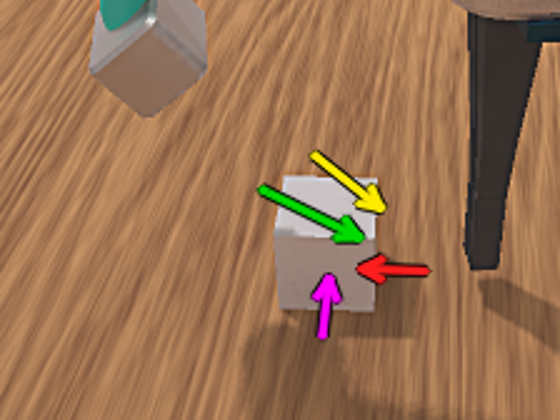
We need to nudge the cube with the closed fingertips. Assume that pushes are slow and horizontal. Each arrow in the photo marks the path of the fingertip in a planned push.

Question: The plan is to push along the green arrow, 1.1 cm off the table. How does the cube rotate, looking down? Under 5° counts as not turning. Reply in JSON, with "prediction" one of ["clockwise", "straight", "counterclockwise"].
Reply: {"prediction": "clockwise"}
